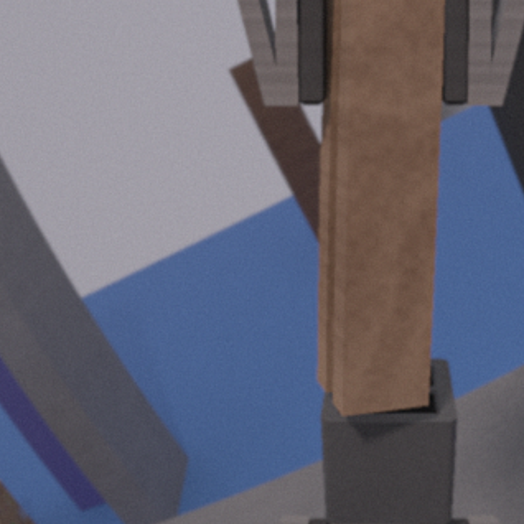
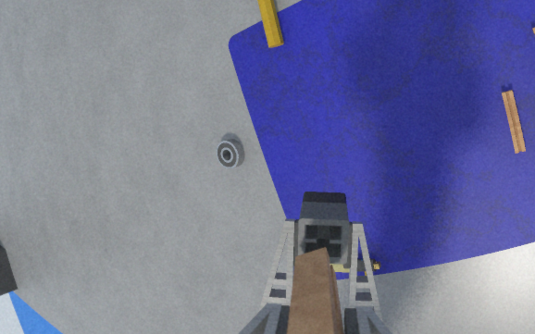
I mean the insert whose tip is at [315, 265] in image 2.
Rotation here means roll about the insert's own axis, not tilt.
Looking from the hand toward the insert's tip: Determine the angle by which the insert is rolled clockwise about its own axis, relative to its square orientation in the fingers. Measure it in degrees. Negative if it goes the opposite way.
-21
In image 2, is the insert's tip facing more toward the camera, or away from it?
Away
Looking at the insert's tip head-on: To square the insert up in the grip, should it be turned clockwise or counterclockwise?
Counterclockwise
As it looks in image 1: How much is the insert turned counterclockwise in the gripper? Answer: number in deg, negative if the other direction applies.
+21
